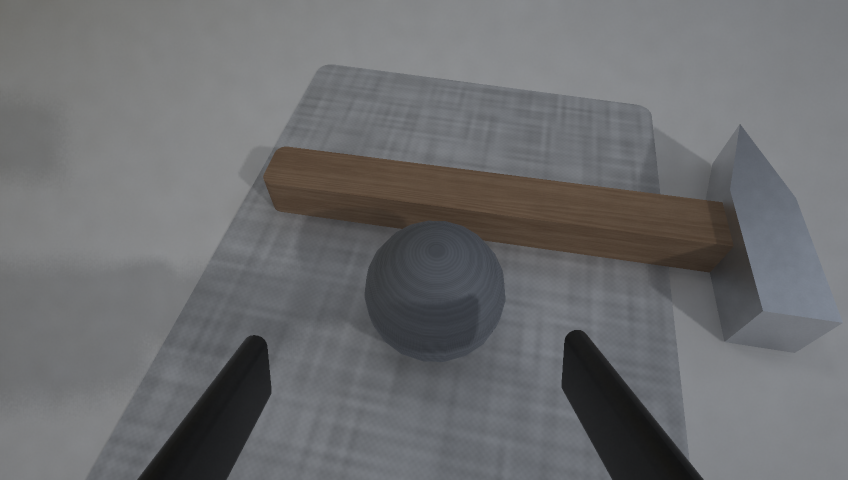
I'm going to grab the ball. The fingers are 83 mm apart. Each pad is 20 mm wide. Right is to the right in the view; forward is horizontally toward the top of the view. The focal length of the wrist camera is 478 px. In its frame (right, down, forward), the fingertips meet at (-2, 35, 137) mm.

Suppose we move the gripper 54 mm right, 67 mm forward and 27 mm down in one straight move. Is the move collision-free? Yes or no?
No
